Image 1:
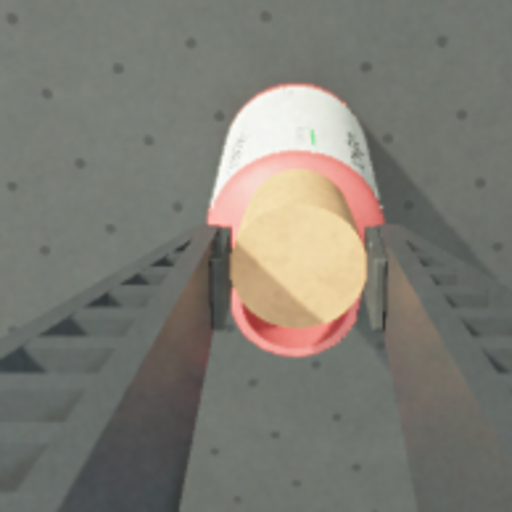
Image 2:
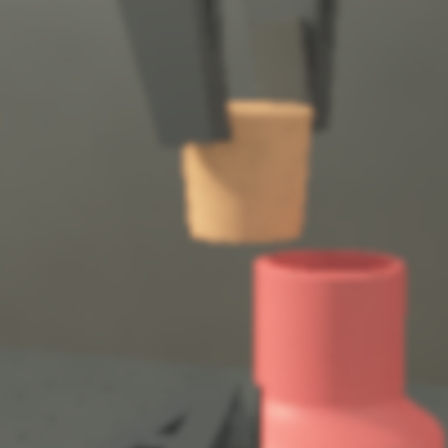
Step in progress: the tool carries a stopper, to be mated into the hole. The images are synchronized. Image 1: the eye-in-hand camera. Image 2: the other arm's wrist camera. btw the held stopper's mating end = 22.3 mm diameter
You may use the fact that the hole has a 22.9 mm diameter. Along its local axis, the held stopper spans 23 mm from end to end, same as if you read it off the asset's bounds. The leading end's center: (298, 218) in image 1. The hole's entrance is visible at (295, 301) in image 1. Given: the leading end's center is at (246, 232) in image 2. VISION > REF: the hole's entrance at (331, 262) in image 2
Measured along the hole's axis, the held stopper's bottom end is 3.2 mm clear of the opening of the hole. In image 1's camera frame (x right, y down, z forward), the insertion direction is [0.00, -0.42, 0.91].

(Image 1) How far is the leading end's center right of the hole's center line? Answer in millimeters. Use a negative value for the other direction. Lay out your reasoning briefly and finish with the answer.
Leading end at (298, 218), hole at (295, 301)
Gap along the axis ≈ 3.2 mm
Pushed straight in, it lands at (298, 212)
Its miss has a component of 2.5 px right
Scale that way ≈ 4.88 px/mm
Offset = 2.5 / 4.88 = 0.5 mm
Answer: 0.5

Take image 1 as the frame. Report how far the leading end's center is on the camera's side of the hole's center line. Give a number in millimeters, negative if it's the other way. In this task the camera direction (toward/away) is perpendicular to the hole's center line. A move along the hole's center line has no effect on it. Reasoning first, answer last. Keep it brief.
Image 1: leading end at (298, 218), hole at (295, 301)
Image 2: leading end at (246, 232), hole at (331, 262)
Let g be the gap along the axis, d the offset away from image 1's camera, and s the offset to the right in image 1
s ≈ 0.5 mm
In image 1 it looks -16.4 mm out along the axis: 0.46 g + 0.89 d = -16.4
In image 2 it looks 5.3 mm out along the axis: 0.98 g - 0.1 d + 0.14 s = 5.3
Solving: g = 3.3 mm, d = -20.1 mm
Answer: 20.1

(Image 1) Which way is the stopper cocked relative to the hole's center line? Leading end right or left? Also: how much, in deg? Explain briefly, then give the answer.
Leading end at (298, 218)
20 mm back along its center line: (298, 261)
If it were straight, that would be at (298, 261)
The difference has a component of 0.0 px right
At about 5.69 px/mm, that's 0.0 / 5.69 = 0.0 mm
Its back end leans asin(0.0 / 20) = 0° that way
Answer: 0°
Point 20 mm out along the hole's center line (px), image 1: (295, 350)
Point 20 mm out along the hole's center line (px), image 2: (333, 151)
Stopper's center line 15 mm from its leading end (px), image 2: (246, 152)
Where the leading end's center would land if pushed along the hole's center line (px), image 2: (246, 249)
